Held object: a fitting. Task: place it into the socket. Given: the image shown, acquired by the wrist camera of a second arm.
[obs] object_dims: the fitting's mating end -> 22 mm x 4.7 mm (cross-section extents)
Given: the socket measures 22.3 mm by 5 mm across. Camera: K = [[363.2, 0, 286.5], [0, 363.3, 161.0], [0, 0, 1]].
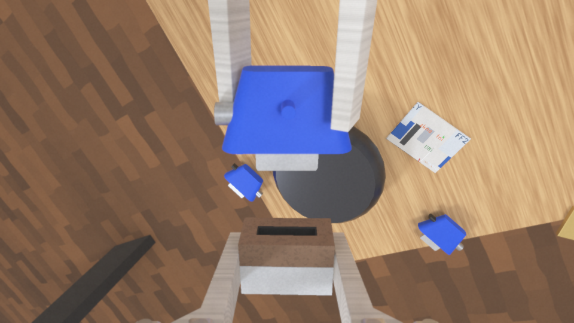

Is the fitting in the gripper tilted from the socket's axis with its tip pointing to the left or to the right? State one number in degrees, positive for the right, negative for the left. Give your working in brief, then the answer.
Tip at (286, 167)
30 mm back along its center line: (287, 86)
If it were straight, that would be at (286, 85)
The difference has a component of 1.2 px to the right
At about 3.04 px/mm, that's 1.2 / 3.04 = 0.4 mm
Its rear end leans asin(0.4 / 30) = 1° that way, so its tip points to the left
Final answer: -1

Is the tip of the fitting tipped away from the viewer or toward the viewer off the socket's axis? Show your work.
Tip at (286, 167)
30 mm back along its center line: (287, 86)
If it were straight, that would be at (286, 85)
The difference has a component of 0.9 px toward the viewer
At about 0.67 px/mm, that's 0.9 / 0.67 = 1.3 mm
Its rear end leans asin(1.3 / 30) = 2° that way, so its tip points away from the viewer
Final answer: away

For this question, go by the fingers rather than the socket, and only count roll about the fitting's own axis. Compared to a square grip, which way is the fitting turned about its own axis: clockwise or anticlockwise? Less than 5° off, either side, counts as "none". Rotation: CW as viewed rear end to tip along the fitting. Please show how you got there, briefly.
Across its tip, its midline runs from (257, 167) to (315, 167)
Square in the fingers, that would run from (261, 162) to (313, 173)
So it's rolled about 26° anticlockwise
Final answer: anticlockwise

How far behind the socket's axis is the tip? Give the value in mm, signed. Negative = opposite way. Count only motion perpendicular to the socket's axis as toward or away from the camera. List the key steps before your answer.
Tip at (286, 167), socket at (286, 230)
Gap along the axis ≈ 26.7 mm
Pushed straight in, it lands at (286, 229)
Its miss has a component of 1.7 px away from the viewer
Scale that way ≈ 1.48 px/mm
Offset = 1.7 / 1.48 = 1.1 mm
Final answer: 1.1

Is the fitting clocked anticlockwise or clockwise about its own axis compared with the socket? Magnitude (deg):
anticlockwise, 3°

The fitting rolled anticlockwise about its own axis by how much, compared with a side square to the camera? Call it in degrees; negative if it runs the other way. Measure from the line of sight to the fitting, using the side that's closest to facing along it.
2
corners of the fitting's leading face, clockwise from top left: (258, 165), (314, 165), (316, 170), (257, 170)
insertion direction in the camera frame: [0.00, 0.91, 0.41]
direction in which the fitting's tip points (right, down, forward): [-0.01, 0.89, 0.45]
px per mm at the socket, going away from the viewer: 1.5
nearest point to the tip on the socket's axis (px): (286, 169)
